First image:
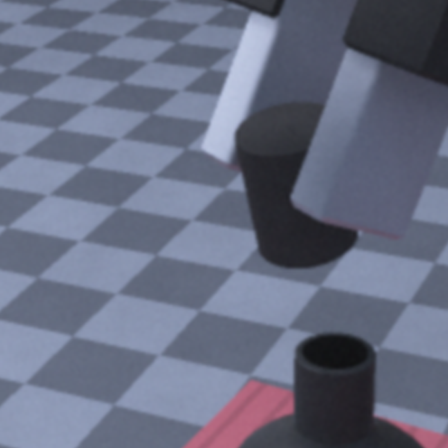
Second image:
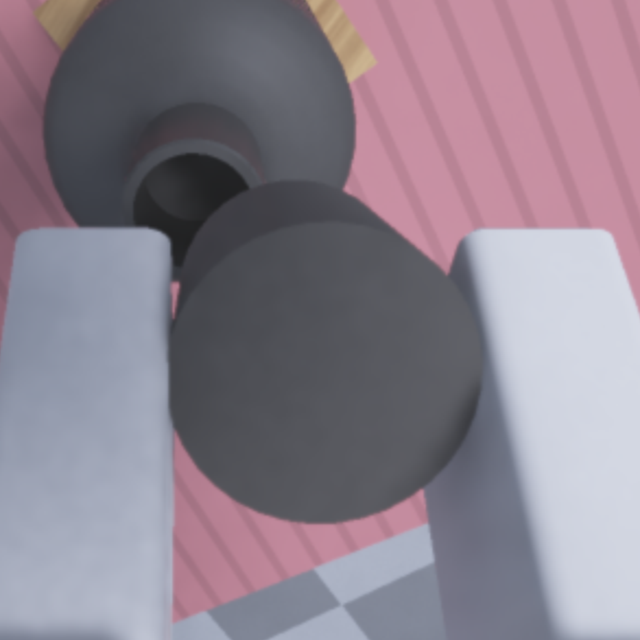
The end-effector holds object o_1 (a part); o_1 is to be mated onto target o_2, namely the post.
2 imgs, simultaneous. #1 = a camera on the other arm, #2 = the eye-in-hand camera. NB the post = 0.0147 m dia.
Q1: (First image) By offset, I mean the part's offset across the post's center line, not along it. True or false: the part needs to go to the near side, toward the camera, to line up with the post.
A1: True
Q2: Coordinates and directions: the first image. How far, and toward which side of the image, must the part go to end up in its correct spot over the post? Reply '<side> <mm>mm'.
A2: right 5.0mm
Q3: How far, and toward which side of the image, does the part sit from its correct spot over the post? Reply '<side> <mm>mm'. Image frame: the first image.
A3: left 5.0mm
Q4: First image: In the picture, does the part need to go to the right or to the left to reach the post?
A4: It needs to go to the right.
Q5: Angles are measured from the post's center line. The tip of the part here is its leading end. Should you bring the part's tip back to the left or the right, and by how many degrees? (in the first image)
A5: The left, 10°
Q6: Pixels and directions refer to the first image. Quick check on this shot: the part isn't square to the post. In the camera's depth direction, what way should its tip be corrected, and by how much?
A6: Toward the camera, 7°
